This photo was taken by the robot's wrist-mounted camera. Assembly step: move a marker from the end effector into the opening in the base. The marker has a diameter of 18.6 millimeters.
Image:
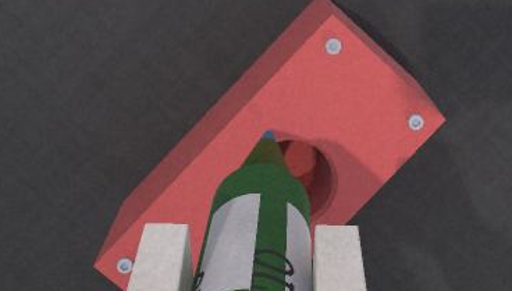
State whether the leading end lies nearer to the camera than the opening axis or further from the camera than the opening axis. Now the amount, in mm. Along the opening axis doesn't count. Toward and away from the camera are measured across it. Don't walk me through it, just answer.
13.6 mm nearer

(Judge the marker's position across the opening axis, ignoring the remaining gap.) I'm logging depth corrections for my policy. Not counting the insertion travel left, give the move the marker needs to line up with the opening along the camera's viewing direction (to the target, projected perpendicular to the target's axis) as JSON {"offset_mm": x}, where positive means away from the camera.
{"offset_mm": 13.6}
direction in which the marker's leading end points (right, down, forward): [-0.04, -0.19, 0.98]
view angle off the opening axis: 22°

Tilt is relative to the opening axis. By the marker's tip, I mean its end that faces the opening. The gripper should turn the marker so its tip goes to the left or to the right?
So the tip goes to the left.

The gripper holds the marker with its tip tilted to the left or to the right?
The tip is tilted to the right.
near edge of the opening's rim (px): [289, 141]
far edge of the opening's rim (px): [292, 223]
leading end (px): [268, 133]

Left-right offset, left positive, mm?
4.9 mm

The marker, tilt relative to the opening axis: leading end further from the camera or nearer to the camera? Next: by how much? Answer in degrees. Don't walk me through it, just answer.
3° nearer

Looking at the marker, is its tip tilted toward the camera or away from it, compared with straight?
toward
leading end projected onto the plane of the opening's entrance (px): [268, 130]
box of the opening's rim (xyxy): [247, 141, 333, 223]
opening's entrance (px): [290, 183]
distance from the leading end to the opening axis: 14.4 mm
